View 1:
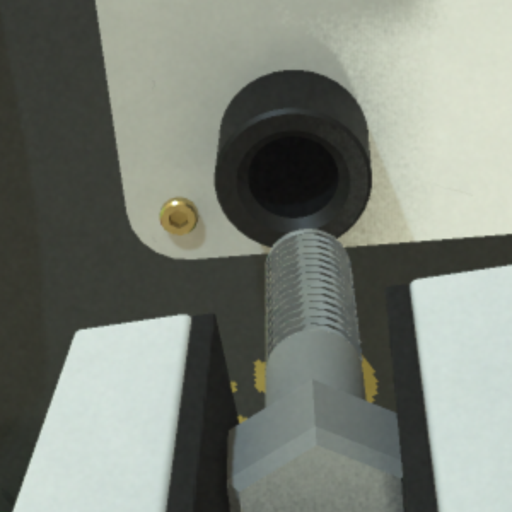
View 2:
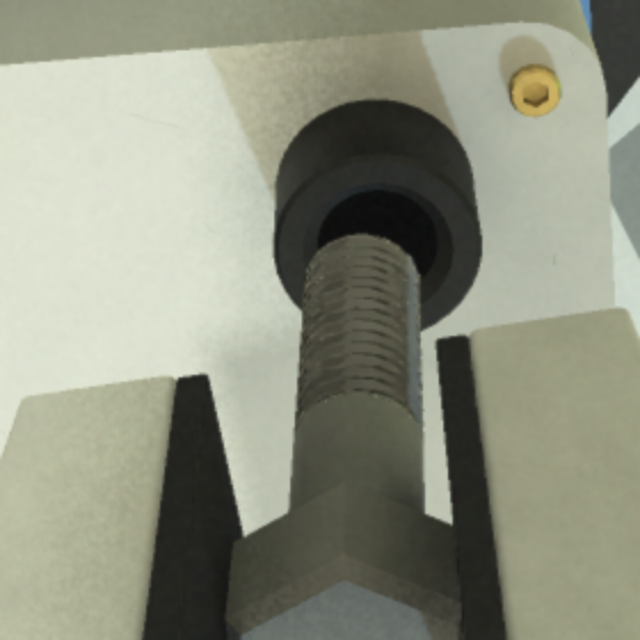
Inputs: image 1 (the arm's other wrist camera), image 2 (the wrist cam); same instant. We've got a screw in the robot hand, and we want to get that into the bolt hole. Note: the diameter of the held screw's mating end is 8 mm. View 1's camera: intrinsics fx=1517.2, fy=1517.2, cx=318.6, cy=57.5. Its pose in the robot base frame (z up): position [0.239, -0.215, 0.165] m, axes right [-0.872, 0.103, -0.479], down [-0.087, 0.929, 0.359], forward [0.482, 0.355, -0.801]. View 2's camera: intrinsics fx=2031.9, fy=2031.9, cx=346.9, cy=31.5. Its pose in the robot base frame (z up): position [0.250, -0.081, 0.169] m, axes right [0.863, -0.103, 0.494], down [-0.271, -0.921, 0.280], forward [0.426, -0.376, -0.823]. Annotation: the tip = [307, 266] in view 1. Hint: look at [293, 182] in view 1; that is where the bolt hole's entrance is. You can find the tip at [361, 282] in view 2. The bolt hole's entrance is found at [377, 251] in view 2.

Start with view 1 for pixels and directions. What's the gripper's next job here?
Tilt the screw's back end 3° away from the camera, pivoting on its tip. Move the screw 0.0014 m left and 0.0032 m towards the camera. Then push it straight in.

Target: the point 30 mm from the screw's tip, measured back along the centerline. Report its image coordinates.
[319, 452]

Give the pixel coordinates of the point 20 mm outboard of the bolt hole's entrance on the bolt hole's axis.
[291, 286]

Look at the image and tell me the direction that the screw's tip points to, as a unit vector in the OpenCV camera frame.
[-0.03, -0.32, 0.95]

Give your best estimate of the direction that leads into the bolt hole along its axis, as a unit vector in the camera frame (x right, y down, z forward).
[-0.01, -0.36, 0.93]

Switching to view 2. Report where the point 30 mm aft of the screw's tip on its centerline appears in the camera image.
[355, 569]

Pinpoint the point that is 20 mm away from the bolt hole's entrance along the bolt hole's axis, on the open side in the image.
[385, 396]

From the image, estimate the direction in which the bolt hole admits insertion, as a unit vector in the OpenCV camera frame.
[-0.01, -0.37, 0.93]

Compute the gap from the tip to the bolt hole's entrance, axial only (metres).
0.0107 m

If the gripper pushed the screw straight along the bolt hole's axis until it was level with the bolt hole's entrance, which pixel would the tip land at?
[359, 211]

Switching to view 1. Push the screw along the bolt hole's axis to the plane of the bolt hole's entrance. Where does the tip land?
[307, 212]
